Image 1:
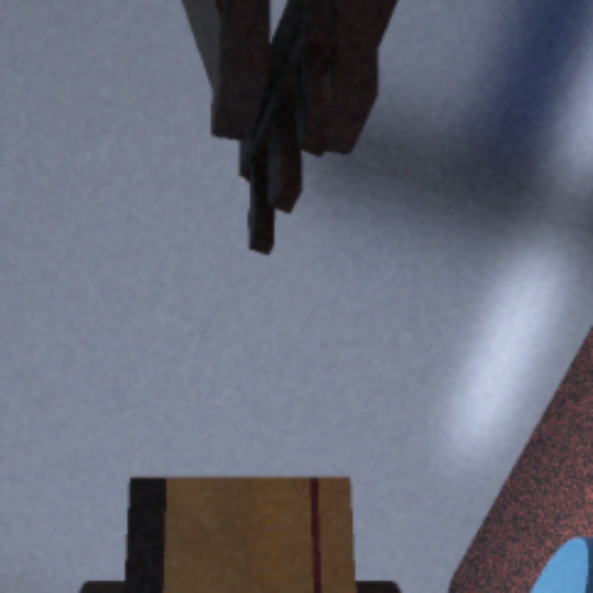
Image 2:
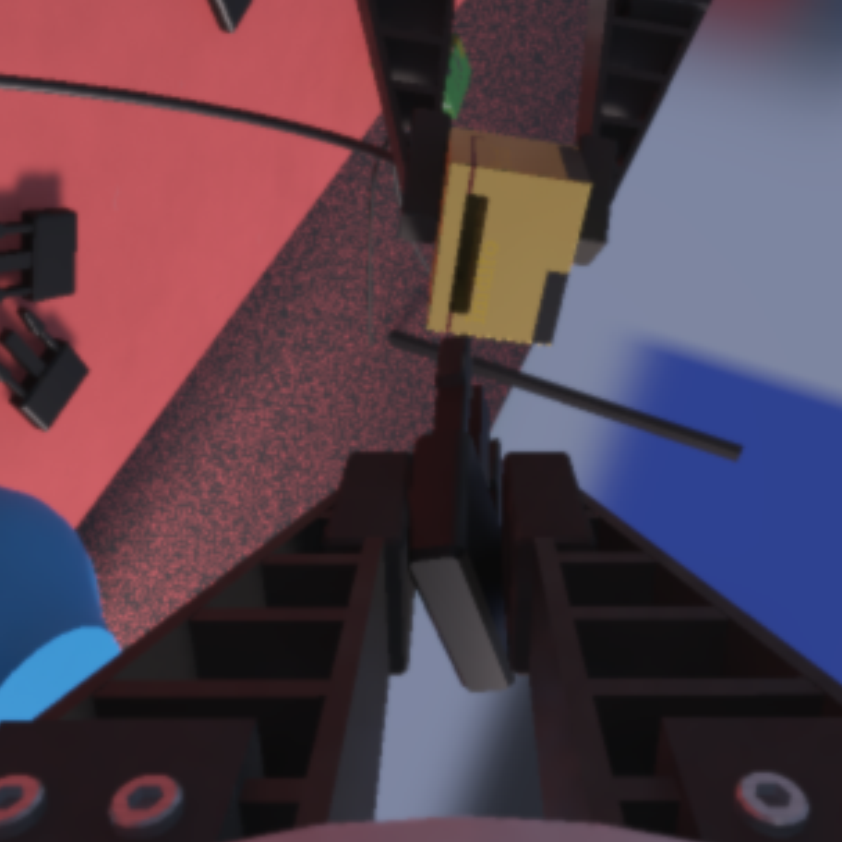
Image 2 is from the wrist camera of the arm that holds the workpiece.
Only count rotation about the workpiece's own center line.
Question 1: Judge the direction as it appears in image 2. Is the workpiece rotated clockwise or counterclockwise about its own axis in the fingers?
Counterclockwise
